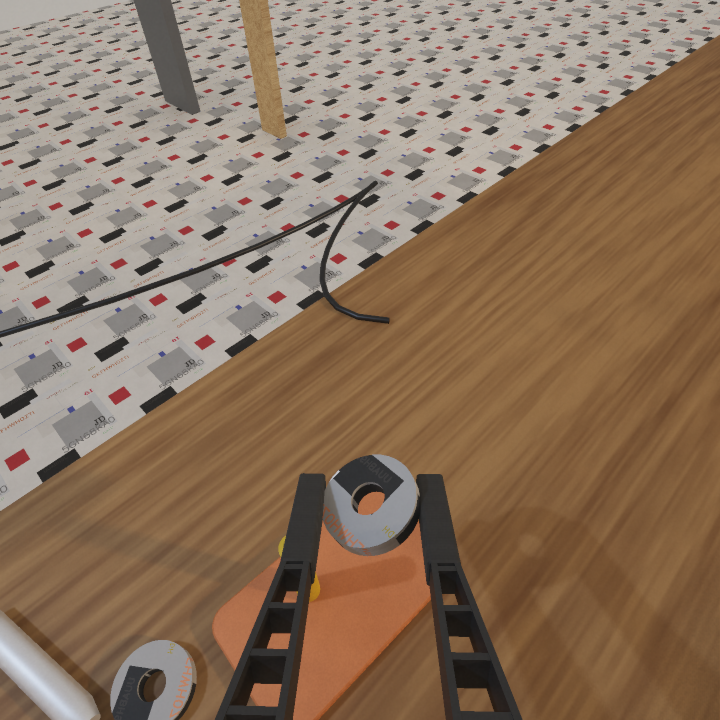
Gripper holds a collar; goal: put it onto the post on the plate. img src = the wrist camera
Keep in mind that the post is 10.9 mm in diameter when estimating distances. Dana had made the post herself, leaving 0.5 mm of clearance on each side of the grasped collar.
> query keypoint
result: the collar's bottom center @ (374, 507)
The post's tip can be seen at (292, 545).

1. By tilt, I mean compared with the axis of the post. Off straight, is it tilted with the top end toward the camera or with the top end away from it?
Top away
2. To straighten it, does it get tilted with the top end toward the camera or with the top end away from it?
Top toward
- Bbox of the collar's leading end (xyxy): [329, 464, 421, 556]
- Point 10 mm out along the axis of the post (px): (288, 535)
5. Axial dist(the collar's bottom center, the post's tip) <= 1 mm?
No
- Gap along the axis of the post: 21.2 mm
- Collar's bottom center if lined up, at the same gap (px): (283, 522)
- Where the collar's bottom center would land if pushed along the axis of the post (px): (374, 531)
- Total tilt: 18.1°
